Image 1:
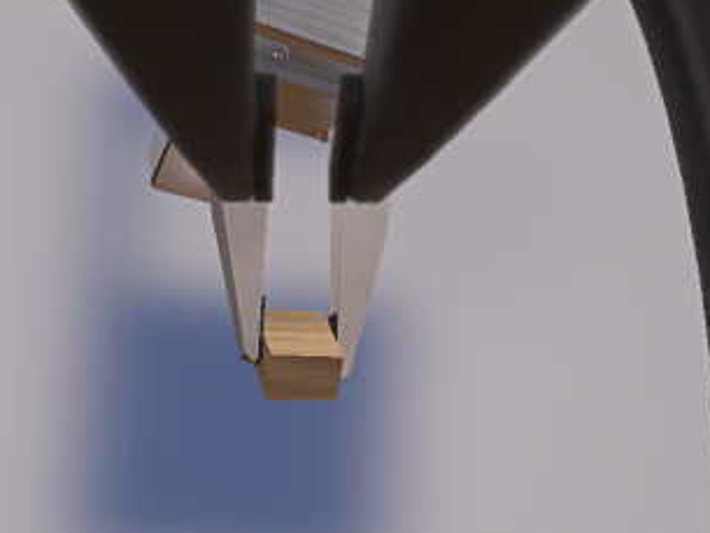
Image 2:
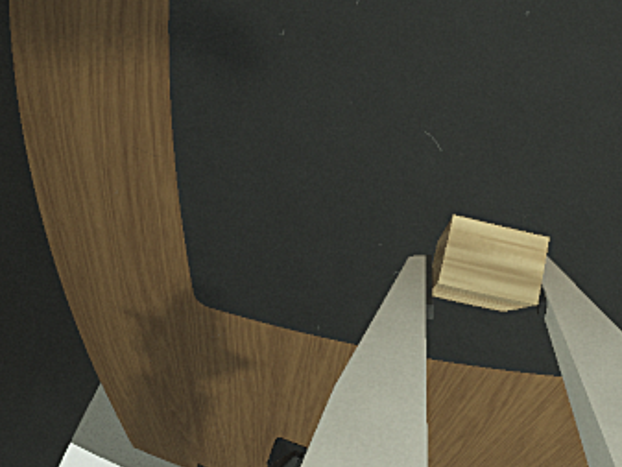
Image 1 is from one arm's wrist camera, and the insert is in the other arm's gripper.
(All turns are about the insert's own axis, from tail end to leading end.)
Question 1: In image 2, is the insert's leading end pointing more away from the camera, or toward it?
away

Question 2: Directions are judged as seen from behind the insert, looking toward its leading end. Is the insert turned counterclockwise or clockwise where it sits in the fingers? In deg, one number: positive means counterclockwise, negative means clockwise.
-13

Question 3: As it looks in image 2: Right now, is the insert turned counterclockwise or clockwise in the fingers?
clockwise

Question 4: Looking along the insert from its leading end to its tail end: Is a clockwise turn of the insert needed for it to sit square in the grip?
yes

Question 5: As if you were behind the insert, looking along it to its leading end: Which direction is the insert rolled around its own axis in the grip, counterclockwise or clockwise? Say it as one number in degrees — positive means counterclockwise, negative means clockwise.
-13
